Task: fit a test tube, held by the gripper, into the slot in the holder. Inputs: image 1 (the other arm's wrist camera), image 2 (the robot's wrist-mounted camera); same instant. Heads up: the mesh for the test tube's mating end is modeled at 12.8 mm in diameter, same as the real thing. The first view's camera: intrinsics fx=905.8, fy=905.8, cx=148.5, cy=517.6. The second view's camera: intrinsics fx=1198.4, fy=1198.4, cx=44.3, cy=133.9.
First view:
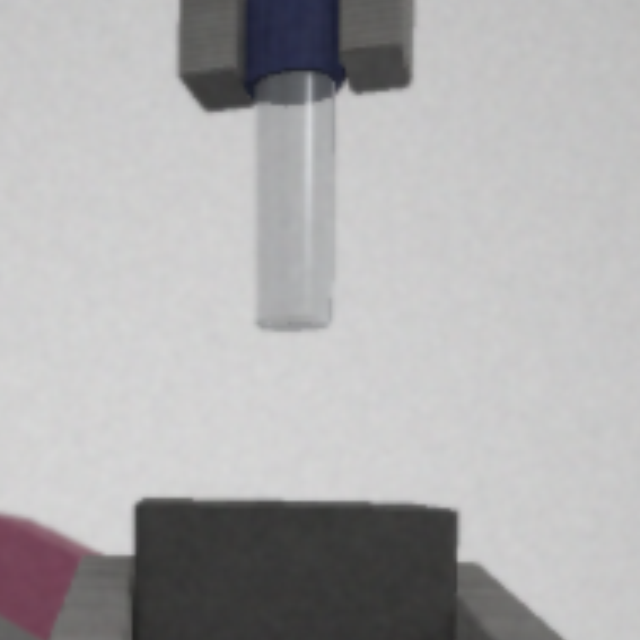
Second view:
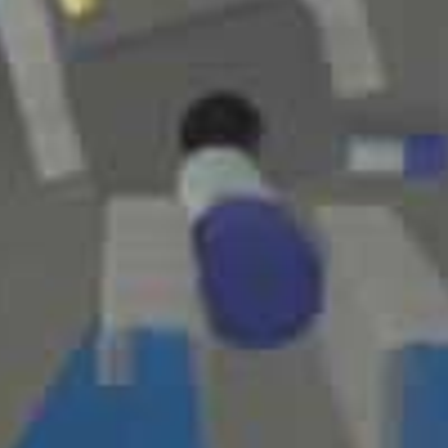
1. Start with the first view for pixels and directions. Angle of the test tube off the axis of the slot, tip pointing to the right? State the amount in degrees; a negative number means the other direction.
+1

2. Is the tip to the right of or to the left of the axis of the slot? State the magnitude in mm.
right, 3.0 mm

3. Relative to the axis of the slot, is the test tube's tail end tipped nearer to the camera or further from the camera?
nearer

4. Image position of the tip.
(293, 327)

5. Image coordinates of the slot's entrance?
(271, 502)

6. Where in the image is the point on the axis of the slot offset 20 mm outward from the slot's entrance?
(274, 381)

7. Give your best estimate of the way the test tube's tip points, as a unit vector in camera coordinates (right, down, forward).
[0.01, 1.00, 0.08]

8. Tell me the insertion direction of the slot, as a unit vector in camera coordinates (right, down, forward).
[-0.02, 1.00, 0.05]

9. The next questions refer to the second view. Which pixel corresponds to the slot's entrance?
(221, 133)

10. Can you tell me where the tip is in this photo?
(217, 184)

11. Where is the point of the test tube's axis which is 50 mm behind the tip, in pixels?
(255, 281)

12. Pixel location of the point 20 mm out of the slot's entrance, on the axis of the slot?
(230, 160)

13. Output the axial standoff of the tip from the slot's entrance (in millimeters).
29.1 mm

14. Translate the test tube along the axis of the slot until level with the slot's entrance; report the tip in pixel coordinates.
(206, 142)

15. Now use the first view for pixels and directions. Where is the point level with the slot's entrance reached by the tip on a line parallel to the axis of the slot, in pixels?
(289, 502)

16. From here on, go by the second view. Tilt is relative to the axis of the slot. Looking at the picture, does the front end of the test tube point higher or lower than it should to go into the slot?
lower

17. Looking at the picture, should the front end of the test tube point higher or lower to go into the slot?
higher
